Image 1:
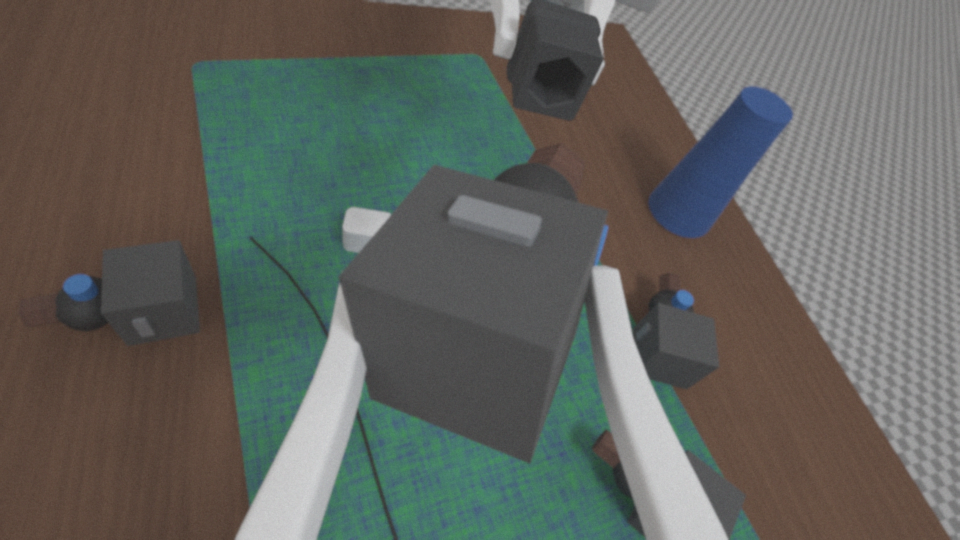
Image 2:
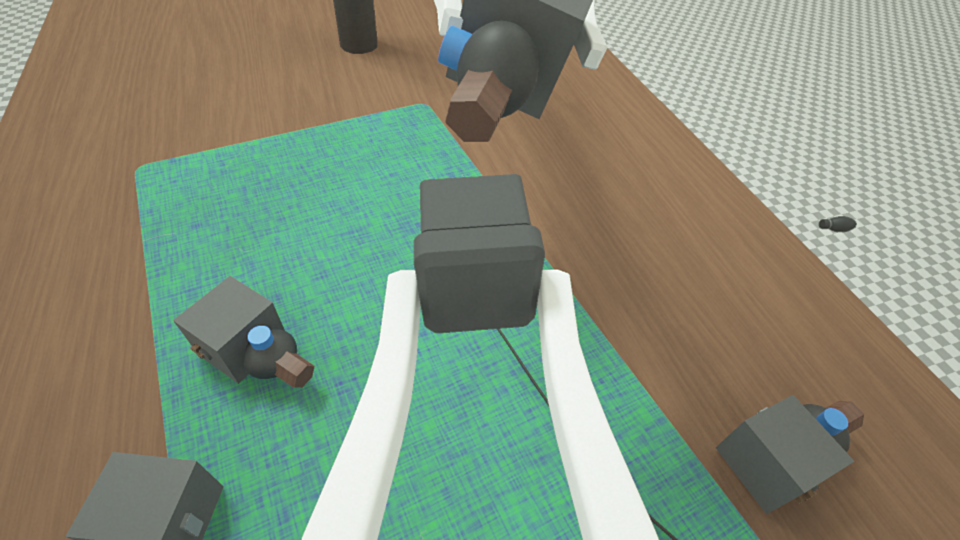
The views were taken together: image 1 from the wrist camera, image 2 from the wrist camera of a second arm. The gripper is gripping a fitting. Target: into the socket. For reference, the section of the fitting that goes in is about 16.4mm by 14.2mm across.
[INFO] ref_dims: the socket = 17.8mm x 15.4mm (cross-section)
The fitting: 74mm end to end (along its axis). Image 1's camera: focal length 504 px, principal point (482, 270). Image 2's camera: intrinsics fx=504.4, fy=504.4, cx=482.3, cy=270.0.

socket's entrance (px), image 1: (556, 83)
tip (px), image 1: (558, 167)
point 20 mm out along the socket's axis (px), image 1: (562, 122)
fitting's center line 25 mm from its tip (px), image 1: (529, 220)
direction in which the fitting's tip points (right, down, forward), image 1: [0.38, -0.66, 0.65]
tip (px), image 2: (469, 122)
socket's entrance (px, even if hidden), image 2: (471, 215)
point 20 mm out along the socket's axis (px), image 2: (465, 160)
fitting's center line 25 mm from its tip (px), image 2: (496, 74)
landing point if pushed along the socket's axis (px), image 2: (482, 220)
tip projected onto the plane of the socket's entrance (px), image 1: (547, 86)
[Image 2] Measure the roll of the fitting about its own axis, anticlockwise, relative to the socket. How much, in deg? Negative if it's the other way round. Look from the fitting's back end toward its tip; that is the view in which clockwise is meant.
15
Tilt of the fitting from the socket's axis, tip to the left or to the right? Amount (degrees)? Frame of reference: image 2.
24° left
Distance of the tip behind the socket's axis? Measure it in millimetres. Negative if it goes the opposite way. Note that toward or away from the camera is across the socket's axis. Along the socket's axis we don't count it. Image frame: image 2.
1.9
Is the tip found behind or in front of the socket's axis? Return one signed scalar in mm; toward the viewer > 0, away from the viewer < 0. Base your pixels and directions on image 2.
-1.9
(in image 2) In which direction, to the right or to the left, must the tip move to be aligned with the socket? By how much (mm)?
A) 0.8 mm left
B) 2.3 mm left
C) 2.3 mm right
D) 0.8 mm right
B
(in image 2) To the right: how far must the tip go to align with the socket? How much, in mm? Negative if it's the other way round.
-2.3
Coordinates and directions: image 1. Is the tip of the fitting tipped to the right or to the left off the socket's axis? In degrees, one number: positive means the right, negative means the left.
20
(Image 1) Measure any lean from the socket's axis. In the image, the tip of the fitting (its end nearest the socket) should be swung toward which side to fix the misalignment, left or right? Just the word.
left
